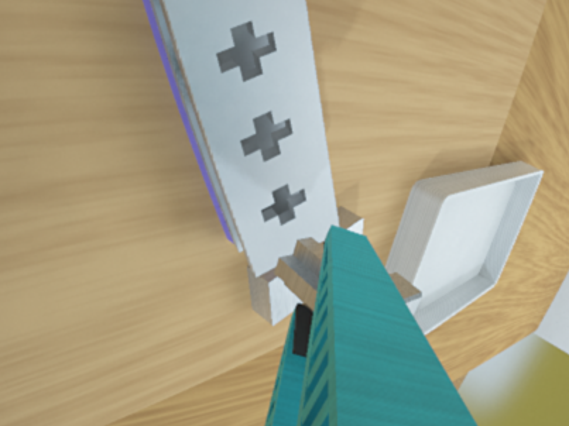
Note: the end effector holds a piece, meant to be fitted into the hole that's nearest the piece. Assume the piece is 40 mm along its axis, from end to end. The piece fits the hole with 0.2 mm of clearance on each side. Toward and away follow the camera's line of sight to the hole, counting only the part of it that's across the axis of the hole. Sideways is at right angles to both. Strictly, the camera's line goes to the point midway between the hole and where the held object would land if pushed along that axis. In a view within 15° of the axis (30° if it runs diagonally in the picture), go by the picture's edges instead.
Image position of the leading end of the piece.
(297, 260)

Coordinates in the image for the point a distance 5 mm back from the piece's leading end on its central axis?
(306, 269)

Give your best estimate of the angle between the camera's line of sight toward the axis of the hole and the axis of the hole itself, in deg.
47

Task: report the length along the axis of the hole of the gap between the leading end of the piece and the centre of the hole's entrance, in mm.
25.6

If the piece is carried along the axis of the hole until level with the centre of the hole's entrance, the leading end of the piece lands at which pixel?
(262, 214)

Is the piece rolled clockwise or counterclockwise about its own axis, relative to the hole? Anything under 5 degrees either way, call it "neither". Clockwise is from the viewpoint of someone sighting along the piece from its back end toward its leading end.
clockwise

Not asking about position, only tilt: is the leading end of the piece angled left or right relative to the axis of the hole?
left

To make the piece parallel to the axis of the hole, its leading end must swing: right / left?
right
